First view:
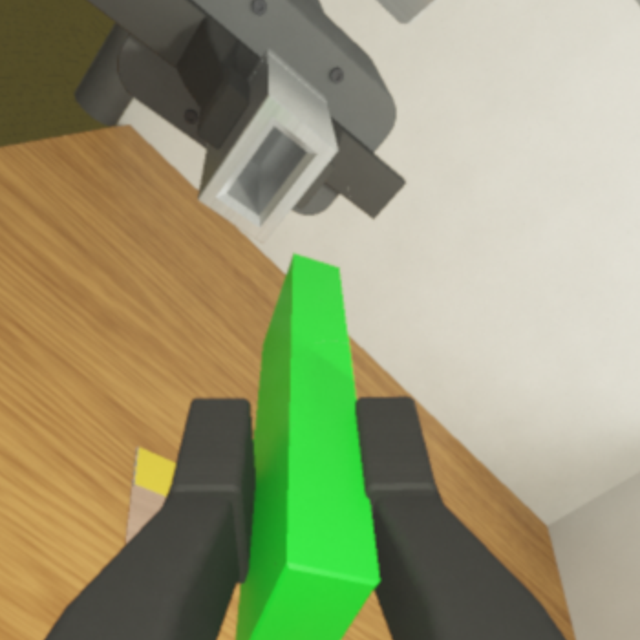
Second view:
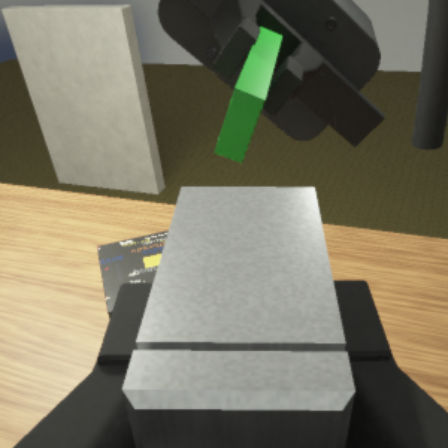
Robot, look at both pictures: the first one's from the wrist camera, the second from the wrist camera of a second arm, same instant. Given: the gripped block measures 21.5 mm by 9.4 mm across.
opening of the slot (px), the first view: [266, 175]
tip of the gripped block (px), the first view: [299, 307]
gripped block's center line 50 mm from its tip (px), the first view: [299, 476]
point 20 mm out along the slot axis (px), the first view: [266, 207]
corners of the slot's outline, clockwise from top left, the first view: [274, 127], [308, 154], [258, 219], [225, 196]
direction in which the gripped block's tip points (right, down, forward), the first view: [-0.01, -0.61, 0.79]
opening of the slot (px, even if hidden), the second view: [248, 268]
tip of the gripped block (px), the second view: [238, 128]
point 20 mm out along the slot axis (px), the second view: [250, 220]
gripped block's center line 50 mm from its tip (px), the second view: [256, 76]
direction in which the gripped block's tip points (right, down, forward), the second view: [-0.11, 0.65, -0.75]
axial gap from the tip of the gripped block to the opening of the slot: 68.8 mm
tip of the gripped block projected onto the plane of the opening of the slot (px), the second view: [225, 247]
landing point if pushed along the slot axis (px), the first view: [288, 171]

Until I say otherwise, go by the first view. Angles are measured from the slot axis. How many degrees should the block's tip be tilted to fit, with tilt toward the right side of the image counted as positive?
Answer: -2°

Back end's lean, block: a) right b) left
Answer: b

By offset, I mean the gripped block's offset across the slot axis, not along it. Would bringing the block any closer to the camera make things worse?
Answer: Yes

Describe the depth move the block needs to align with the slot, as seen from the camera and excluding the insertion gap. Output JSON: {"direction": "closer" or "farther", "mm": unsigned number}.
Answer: {"direction": "farther", "mm": 1.1}

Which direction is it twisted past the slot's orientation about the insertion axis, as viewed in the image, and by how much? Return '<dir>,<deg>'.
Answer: counterclockwise,20

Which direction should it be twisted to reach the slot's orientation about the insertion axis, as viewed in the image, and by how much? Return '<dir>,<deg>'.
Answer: clockwise,20

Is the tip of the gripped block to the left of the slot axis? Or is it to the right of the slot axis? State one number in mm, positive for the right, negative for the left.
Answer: 6.5

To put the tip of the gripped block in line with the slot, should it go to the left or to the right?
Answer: left

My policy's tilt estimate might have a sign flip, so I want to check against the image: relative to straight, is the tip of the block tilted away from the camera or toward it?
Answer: The tip is tilted away from the camera.

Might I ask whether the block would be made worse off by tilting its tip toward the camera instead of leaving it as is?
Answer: No

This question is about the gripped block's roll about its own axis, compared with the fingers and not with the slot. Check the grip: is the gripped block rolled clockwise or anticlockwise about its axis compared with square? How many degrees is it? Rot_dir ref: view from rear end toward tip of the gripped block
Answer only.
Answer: clockwise, 19°
